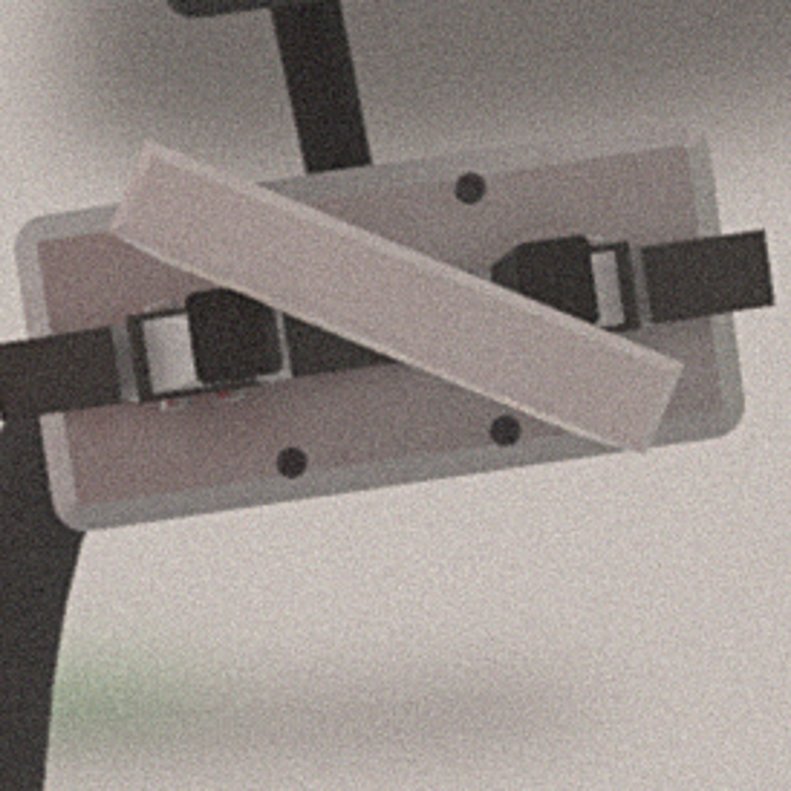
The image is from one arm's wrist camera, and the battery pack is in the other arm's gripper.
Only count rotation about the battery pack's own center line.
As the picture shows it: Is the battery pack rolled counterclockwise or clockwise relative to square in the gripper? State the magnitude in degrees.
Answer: 31.1° clockwise

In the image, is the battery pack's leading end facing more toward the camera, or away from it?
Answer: Toward

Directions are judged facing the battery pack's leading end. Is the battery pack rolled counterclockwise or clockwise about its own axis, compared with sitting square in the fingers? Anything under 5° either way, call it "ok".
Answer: Clockwise

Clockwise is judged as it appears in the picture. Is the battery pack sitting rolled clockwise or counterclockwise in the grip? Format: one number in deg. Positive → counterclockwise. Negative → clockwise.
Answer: -31.1

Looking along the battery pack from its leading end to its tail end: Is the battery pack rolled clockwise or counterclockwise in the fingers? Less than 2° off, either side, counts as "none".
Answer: Clockwise
